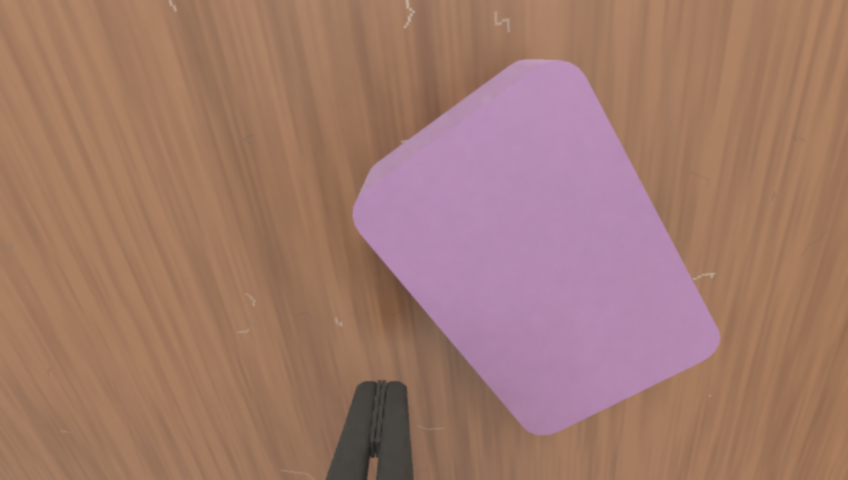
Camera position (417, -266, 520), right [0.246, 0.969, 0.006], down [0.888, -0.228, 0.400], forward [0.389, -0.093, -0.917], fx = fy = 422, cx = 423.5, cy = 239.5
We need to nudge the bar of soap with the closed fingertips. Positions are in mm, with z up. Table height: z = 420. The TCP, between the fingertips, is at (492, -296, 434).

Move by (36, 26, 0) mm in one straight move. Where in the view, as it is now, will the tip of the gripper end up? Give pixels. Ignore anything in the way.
(502, 463)

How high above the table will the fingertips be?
14 mm

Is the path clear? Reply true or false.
true
